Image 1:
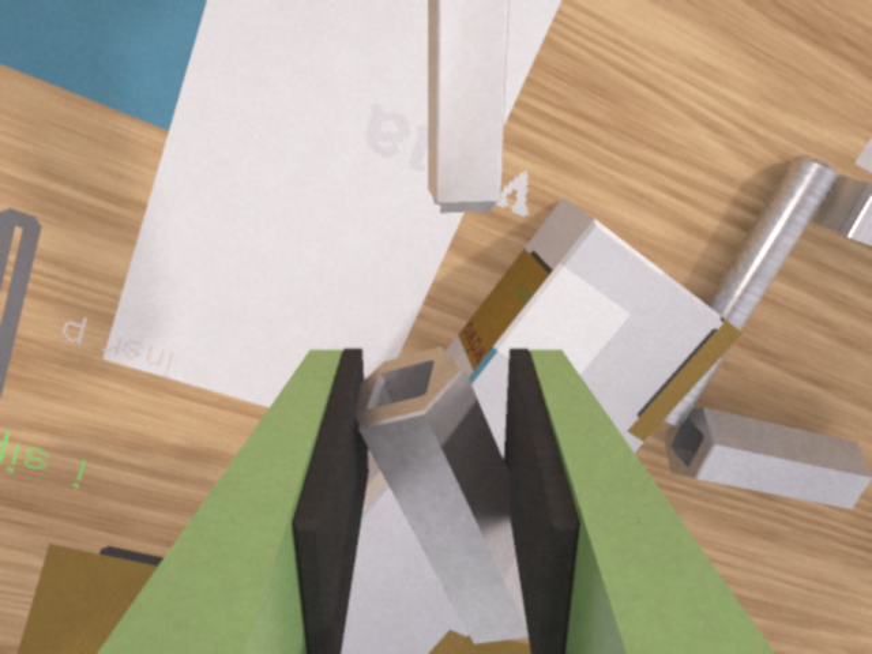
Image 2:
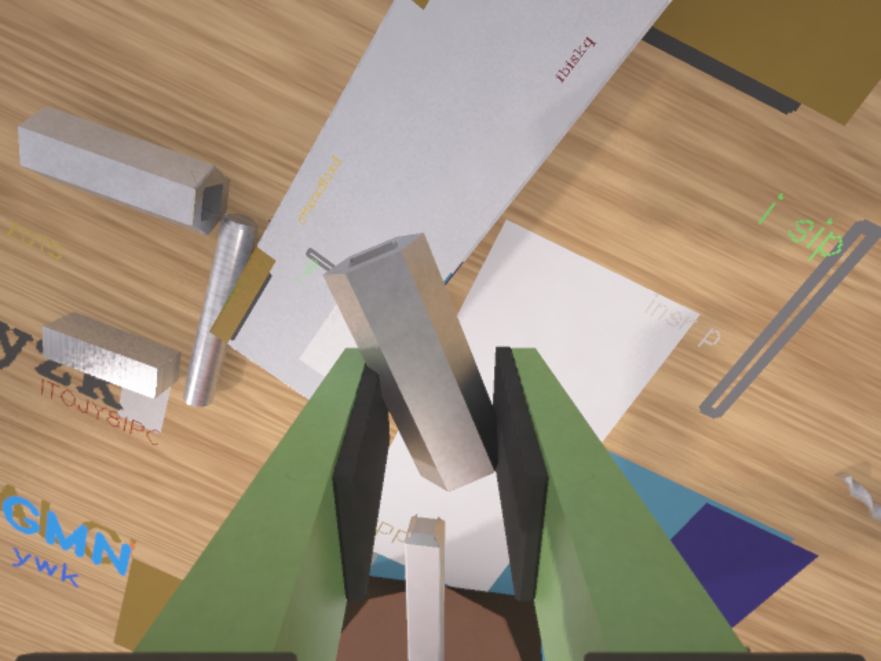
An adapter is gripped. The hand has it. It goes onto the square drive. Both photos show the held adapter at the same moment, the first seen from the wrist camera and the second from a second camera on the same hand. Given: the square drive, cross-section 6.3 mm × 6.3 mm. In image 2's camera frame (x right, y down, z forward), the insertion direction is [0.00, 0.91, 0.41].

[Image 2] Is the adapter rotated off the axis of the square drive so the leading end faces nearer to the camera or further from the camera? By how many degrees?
nearer, 3°

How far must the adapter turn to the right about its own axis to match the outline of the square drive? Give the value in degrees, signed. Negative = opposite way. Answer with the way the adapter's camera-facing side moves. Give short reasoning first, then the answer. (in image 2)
Across its leading end, its midline runs from [424, 476] to [504, 442]
Matched to the square drive, that would run from [424, 468] to [506, 450]
So it's rolled about 17° to the right
So: -17

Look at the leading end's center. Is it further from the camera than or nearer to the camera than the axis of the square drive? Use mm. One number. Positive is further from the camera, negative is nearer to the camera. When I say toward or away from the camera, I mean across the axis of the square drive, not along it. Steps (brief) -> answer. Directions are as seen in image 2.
Image 2: leading end at [464, 459], square drive at [425, 525]
Image 1: leading end at [401, 383], square drive at [462, 207]
Let g be the gap along the axis, d the offset away from image 2's camera, and s the offset to the right in image 2
s ≈ 6.3 mm
In image 2 it looks 9.3 mm out along the axis: 0.7 g + 0.72 d - 0.03 s = 9.3
In image 1 it looks 18.4 mm out along the axis: 0.97 g - 0.23 d + 0.01 s = 18.4
Solving: g = 17.9 mm, d = -4.2 mm
So: -4.2

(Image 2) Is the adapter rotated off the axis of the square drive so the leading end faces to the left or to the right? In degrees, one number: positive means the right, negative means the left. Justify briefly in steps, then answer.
Leading end at [464, 459]
30 mm back along its center line: [386, 282]
If it were straight, that would be at [470, 271]
The difference has a component of 84.4 px to the left
At about 7.66 px/mm, that's 84.4 / 7.66 = 11.0 mm
Its rear end leans asin(11.0 / 30) = 22° that way, so its leading end points to the right
So: 22
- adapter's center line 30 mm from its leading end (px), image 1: [493, 574]
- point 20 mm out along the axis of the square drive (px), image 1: [458, 382]
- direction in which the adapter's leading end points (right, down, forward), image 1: [-0.36, -0.83, -0.42]
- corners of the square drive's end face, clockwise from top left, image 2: [413, 513], [441, 516], [437, 539], [407, 535]
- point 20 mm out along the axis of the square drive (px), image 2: [424, 431]
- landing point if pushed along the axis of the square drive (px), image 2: [461, 545]
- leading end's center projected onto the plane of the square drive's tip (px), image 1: [398, 217]
